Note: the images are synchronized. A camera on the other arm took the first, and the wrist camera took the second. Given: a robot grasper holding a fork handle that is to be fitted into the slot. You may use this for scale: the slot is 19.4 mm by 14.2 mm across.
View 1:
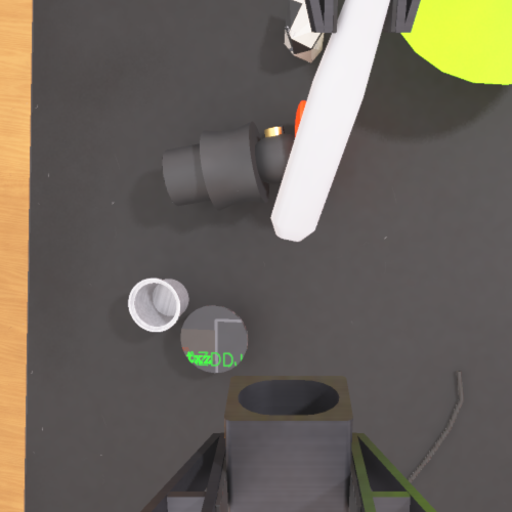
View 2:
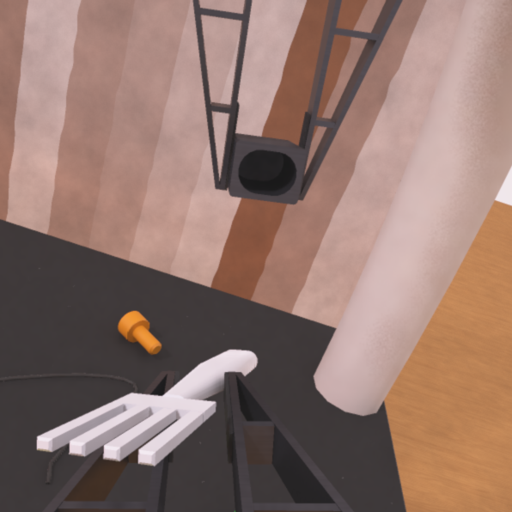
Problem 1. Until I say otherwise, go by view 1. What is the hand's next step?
Tilt the fork handle's rear end 16.3° left and 17.0° away from the camera, pivoting on its leading end. Turn it 6.5° clockwise, as seen from its rear end. Move the fork handle 61.1 mm toward the camera. Then slide it straight in.
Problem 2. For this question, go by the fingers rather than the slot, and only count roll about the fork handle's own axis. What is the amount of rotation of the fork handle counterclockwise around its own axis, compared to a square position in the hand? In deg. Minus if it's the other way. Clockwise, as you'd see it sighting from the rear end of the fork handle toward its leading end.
-2.4
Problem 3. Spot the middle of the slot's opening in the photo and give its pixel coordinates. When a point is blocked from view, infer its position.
[288, 396]
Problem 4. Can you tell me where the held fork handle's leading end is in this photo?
[288, 235]
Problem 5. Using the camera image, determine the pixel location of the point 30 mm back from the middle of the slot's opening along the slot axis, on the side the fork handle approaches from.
[288, 243]
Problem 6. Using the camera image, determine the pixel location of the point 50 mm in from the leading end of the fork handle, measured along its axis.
[354, 42]
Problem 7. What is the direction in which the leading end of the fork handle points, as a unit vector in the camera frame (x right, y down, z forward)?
[-0.28, 0.71, 0.65]
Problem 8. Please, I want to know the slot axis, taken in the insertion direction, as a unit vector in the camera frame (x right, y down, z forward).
[0.00, 0.90, 0.43]
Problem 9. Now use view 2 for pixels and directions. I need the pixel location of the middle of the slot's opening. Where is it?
[267, 173]
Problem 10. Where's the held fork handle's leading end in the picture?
[241, 358]
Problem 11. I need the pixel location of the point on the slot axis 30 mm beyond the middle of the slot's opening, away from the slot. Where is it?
[277, 186]
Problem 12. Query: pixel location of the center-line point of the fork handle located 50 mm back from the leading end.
[206, 380]
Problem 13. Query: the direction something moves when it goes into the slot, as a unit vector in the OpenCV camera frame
[0.00, -0.36, 0.93]
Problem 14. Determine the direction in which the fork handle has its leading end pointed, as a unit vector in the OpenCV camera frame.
[0.24, -0.04, 0.97]
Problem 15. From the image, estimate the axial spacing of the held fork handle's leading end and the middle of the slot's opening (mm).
15.3 mm
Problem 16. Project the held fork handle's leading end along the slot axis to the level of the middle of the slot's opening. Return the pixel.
[239, 340]
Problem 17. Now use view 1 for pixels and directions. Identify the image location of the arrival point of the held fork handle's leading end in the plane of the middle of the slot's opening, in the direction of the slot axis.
[288, 291]
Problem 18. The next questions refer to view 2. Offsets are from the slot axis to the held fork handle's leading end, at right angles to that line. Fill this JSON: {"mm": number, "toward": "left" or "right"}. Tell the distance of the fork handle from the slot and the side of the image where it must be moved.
{"mm": 24.6, "toward": "right"}
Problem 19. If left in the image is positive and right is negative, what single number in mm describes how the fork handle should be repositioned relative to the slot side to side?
-24.6 mm
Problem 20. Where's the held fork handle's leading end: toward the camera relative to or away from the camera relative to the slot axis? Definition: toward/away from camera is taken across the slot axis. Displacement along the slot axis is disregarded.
away
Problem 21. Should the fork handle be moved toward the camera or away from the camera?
toward the camera
